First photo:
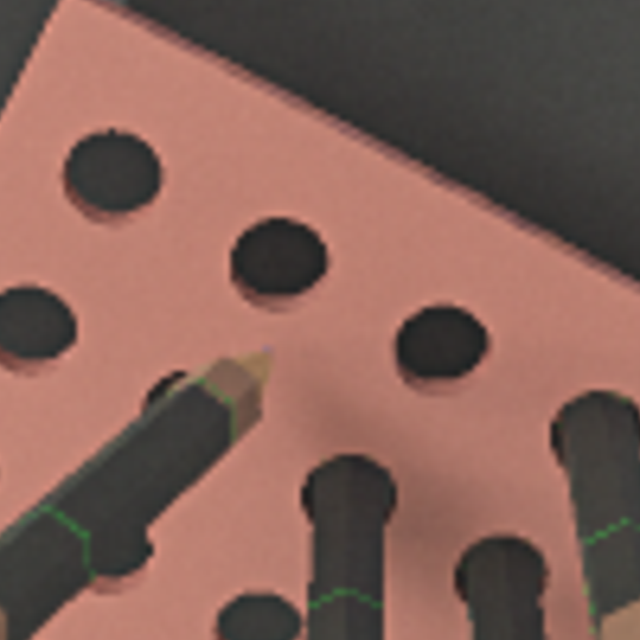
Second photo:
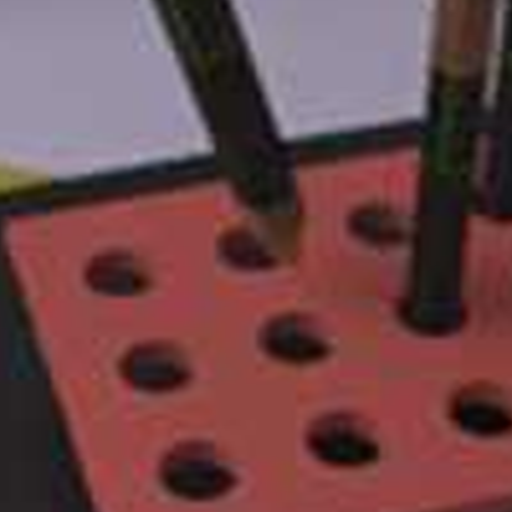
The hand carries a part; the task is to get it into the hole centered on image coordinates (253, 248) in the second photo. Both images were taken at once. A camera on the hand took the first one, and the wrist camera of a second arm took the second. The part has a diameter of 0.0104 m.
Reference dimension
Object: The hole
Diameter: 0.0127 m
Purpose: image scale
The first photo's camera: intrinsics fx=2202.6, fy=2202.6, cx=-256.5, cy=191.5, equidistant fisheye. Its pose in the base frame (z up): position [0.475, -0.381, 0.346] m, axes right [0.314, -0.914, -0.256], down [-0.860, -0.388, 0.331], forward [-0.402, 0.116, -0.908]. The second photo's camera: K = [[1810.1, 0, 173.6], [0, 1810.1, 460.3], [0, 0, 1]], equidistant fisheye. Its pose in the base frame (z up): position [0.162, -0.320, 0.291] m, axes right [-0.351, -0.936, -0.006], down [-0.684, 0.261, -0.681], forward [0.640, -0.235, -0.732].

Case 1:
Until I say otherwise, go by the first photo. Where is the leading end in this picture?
(272, 352)
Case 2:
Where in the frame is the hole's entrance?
(279, 265)
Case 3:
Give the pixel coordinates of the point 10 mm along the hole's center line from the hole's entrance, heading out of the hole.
(277, 295)
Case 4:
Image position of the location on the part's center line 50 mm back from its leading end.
(95, 512)
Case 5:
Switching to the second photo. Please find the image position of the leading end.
(297, 272)
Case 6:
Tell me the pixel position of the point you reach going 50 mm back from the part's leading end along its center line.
(224, 81)
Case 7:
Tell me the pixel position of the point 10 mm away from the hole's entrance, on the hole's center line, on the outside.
(254, 202)
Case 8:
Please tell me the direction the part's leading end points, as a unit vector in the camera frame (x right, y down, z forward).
[0.27, 0.48, 0.84]
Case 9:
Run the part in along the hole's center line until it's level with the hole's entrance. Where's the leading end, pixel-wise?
(297, 280)
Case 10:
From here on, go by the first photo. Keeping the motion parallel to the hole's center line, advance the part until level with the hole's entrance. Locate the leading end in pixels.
(273, 346)
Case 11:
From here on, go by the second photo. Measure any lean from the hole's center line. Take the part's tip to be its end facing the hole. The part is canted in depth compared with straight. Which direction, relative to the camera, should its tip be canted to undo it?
Toward the camera
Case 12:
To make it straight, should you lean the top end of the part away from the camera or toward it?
away
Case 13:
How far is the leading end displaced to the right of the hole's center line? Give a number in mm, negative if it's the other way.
+7.7
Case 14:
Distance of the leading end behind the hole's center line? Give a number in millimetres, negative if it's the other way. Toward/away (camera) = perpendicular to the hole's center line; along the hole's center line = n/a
-7.9
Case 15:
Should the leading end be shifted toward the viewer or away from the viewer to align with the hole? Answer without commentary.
Away
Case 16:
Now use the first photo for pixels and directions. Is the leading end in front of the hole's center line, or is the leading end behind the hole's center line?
Behind
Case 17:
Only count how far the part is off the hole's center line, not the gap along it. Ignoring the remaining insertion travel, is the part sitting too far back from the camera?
Yes.
